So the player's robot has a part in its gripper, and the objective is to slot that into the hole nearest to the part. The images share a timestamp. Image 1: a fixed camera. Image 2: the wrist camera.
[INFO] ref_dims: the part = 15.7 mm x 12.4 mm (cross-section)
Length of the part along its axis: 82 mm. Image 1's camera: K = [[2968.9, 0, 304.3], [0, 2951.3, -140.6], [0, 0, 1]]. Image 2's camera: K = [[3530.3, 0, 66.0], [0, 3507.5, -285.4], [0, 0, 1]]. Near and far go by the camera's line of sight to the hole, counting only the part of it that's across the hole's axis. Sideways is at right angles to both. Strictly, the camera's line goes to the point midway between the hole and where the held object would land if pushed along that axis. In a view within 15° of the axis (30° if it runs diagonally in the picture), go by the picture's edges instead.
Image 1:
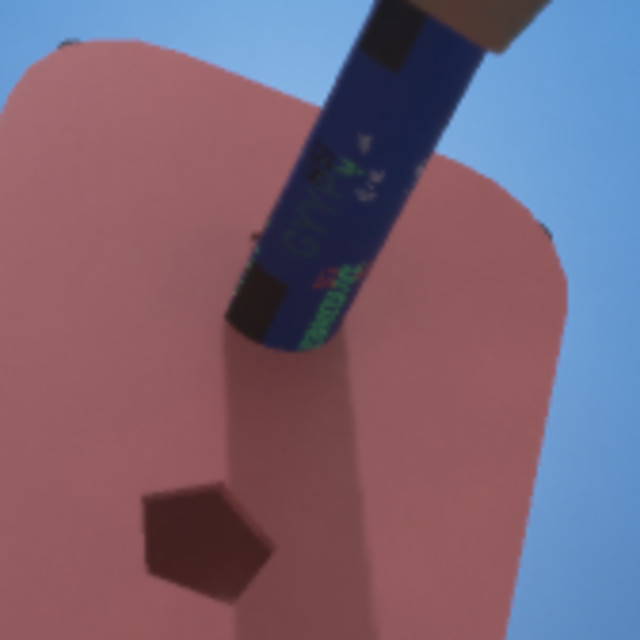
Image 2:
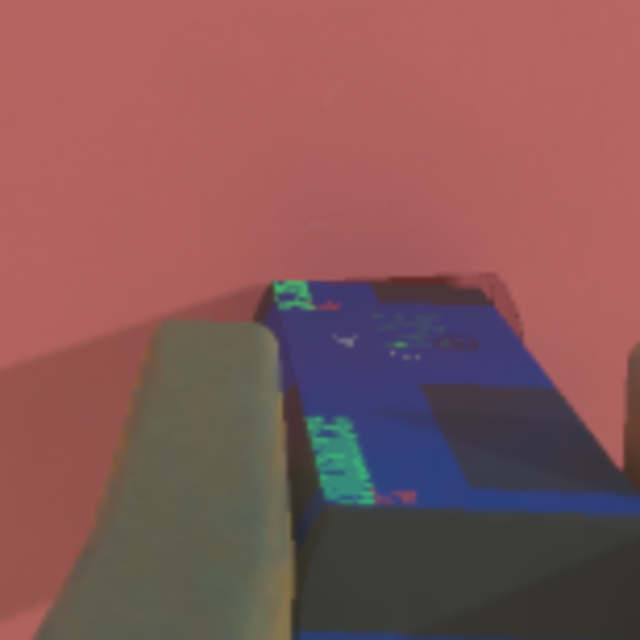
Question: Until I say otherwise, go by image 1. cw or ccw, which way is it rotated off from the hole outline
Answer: cw
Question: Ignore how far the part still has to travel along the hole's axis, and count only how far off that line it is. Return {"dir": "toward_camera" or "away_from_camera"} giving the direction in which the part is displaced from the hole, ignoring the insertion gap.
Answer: {"dir": "toward_camera"}
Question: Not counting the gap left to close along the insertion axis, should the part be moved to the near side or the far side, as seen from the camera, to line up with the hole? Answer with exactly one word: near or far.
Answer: far
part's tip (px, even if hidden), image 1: [276, 297]
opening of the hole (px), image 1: [278, 289]
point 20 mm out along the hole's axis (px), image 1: [335, 176]
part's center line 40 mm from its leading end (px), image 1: [396, 60]
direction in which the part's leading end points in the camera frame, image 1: [-0.31, 0.71, 0.63]
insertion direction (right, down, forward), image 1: [-0.31, 0.71, 0.63]
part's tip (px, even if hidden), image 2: [373, 354]
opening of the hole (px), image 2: [394, 353]
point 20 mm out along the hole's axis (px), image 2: [415, 399]
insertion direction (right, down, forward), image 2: [0.03, 0.05, 1.00]
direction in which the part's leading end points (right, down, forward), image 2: [0.03, 0.05, 1.00]
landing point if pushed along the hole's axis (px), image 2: [373, 354]
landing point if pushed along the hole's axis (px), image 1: [275, 297]
